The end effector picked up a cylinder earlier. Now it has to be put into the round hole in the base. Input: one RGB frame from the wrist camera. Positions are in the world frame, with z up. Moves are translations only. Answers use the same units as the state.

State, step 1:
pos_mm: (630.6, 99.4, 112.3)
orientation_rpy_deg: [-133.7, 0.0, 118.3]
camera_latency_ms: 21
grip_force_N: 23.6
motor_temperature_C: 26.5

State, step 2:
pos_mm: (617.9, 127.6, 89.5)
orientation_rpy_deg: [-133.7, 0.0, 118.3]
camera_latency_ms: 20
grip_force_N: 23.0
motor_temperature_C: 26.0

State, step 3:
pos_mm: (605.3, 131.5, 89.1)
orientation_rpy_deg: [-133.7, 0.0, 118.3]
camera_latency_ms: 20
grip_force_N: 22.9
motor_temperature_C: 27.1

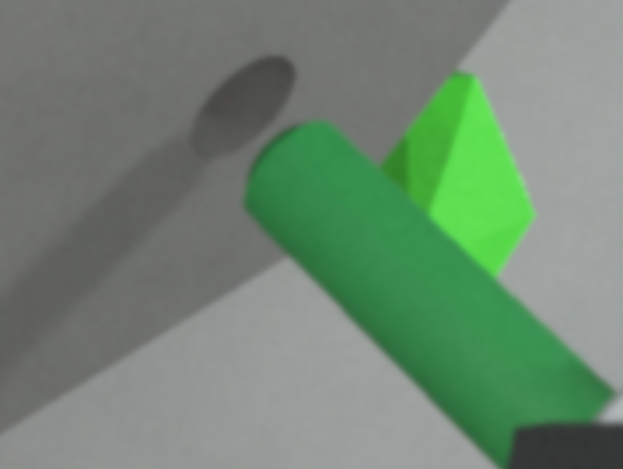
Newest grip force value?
22.9 N

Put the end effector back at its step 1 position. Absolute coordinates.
(630.6, 99.4, 112.3)

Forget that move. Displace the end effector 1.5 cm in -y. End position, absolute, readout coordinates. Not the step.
(605.3, 116.5, 89.1)
